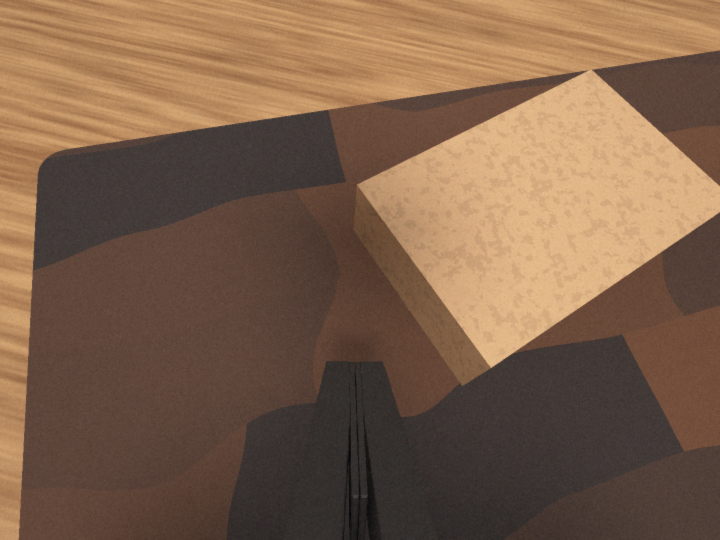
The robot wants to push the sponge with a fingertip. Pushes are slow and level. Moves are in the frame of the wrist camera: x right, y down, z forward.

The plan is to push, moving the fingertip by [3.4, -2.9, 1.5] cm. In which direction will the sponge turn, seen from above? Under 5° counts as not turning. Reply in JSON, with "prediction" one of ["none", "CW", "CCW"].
{"prediction": "none"}

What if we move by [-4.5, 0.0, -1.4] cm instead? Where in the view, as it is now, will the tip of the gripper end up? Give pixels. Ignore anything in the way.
[138, 402]

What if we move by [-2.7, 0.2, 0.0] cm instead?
[243, 393]

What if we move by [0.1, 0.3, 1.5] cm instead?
[357, 382]
